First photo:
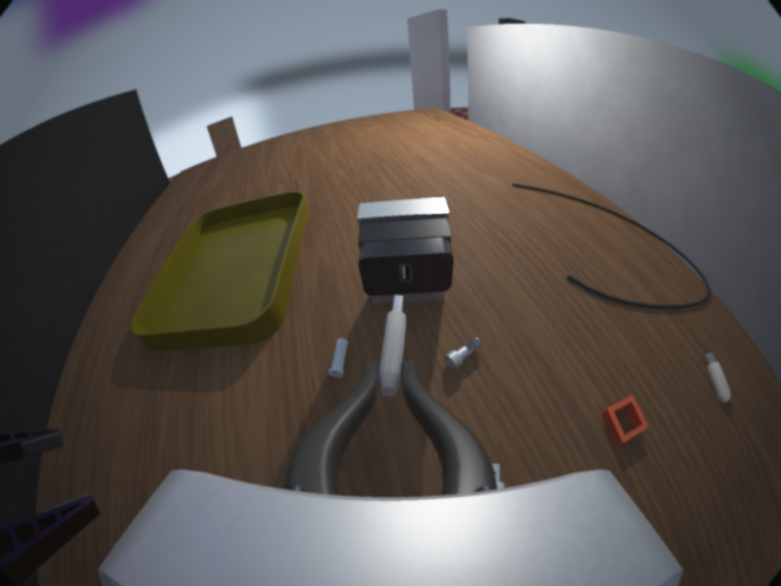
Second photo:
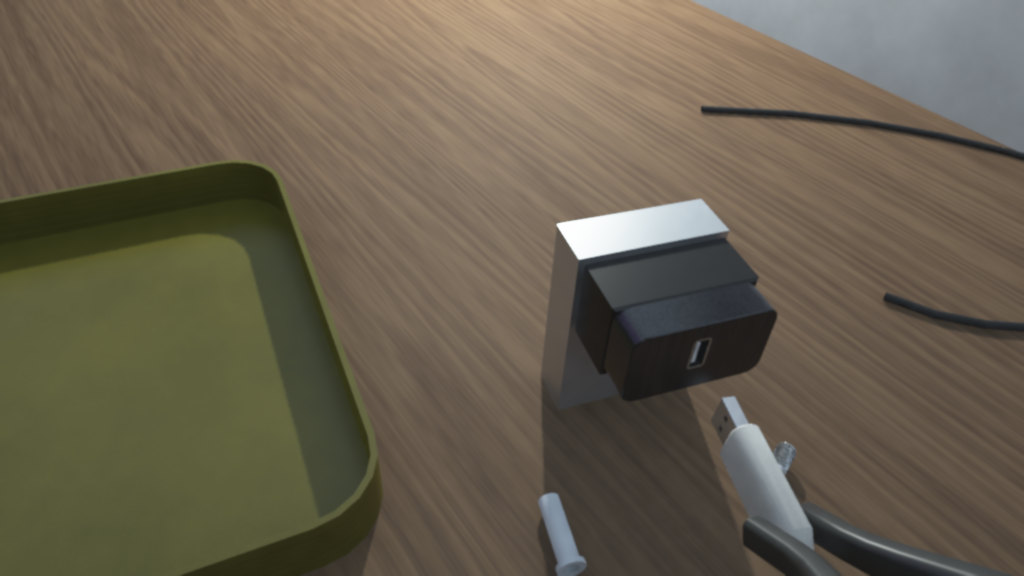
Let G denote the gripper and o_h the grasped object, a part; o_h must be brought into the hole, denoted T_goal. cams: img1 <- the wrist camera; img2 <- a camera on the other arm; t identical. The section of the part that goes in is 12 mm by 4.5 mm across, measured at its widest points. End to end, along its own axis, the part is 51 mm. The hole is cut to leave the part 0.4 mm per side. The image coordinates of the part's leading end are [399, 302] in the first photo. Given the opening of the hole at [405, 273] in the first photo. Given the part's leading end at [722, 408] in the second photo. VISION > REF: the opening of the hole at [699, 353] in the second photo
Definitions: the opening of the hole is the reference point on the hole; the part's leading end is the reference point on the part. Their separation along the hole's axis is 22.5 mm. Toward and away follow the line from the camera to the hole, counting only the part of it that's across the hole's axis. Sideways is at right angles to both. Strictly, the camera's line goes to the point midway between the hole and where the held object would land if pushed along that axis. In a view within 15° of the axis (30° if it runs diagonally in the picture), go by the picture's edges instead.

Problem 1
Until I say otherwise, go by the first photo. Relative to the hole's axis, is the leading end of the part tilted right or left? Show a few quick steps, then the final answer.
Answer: Leading end at [399, 302]
50 mm back along its center line: [388, 388]
If it were straight, that would be at [401, 386]
The difference has a component of 13.0 px left
At about 2.26 px/mm, that's 13.0 / 2.26 = 5.8 mm
Its tail end leans asin(5.8 / 50) = 7° that way, so its leading end points right
=> right
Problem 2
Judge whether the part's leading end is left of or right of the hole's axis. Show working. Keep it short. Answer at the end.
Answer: Leading end at [399, 302], hole at [405, 273]
Gap along the axis ≈ 22.5 mm
Pushed straight in, it lands at [398, 274]
Its miss has a component of 7.4 px left
Scale that way ≈ 1.69 px/mm
Offset = 7.4 / 1.69 = 4.4 mm
=> left
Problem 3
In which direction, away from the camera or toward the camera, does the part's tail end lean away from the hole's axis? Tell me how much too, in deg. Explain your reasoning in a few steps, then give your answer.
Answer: If it were straight, the part would be seen about 48° from end-on
It's seen about 51° from end-on
Its tail end leans 51 - 48 = 3° away from the camera, so its leading end points toward the camera
=> 3 degrees away
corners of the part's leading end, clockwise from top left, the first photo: [394, 295], [403, 295], [403, 309], [395, 309]
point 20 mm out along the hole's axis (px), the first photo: [406, 298]
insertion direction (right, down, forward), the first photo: [0.00, -0.72, 0.70]
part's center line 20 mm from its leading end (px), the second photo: [749, 462]
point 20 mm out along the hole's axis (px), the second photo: [730, 397]
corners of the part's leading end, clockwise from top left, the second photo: [721, 397], [734, 395], [722, 418], [710, 419]
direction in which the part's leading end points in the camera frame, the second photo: [-0.21, -0.70, 0.68]
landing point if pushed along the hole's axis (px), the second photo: [687, 357]
